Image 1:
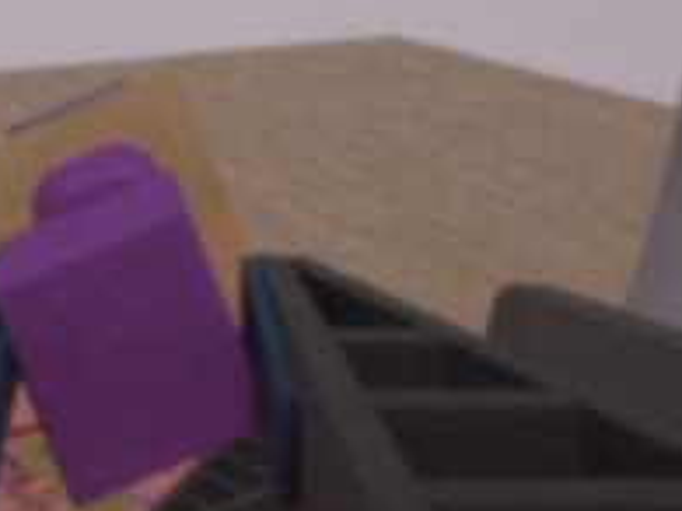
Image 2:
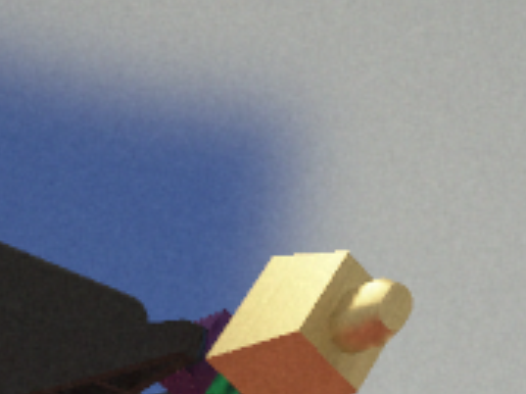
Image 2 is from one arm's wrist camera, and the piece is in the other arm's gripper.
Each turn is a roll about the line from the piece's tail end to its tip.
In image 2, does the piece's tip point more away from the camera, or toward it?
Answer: toward
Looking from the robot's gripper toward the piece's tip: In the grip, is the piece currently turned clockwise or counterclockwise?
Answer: counterclockwise
